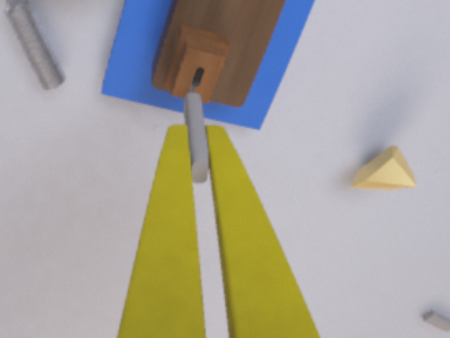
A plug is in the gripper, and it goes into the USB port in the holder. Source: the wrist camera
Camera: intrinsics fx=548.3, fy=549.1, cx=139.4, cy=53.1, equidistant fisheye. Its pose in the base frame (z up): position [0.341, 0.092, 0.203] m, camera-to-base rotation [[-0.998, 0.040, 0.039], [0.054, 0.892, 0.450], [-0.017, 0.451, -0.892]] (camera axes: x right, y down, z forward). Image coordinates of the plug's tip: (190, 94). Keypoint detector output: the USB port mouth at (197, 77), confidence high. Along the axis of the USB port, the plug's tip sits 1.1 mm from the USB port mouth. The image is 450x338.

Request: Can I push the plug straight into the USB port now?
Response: No. Turn the plug 14 deg clockwise, as seen from its back end. Move the plug 3.6 mm to the right and 6.6 mm toward the viewer. Then push it straight in.

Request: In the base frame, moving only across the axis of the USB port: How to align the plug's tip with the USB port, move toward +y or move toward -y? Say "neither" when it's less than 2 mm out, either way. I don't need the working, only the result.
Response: -y

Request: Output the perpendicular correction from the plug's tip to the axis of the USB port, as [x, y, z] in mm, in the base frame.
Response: [-2.9, -7.0, 0.0]

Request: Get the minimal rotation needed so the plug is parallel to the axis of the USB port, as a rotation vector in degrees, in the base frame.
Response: [0, 0, 0]

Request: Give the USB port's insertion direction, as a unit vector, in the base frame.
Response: [0.00, 0.00, -1.00]
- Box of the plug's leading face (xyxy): [187, 85, 194, 103]
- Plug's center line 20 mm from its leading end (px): (194, 123)
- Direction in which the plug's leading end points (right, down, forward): [0.02, -0.46, 0.89]
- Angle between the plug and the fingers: 0 deg
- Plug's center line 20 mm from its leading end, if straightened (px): (194, 123)
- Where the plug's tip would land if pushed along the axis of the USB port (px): (190, 93)
